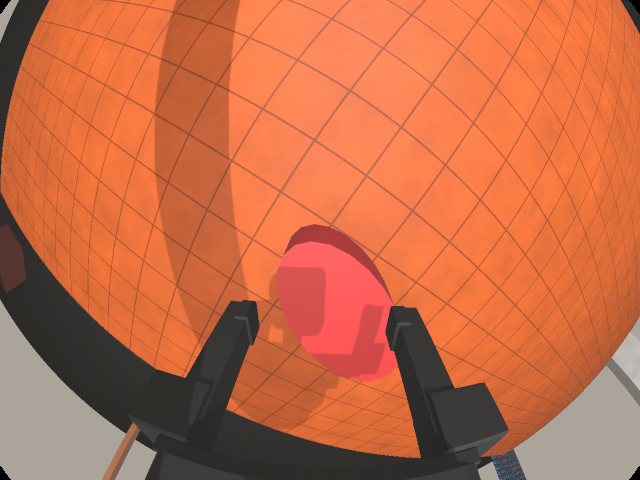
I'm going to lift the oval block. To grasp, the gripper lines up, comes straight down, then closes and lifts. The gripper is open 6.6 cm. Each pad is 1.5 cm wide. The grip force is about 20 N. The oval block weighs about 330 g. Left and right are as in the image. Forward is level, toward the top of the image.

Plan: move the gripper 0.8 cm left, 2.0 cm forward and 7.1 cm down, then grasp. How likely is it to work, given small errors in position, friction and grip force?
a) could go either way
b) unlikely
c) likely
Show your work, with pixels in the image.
Open fingertips: (269, 233) and (359, 236)
Their height above the table: 1.5 cm
Way in: clear.
The fingers overlap it by 2.5 cm from their tips.
They meet a corner or a slope.
That's too steep for friction to hold.
Answer: b
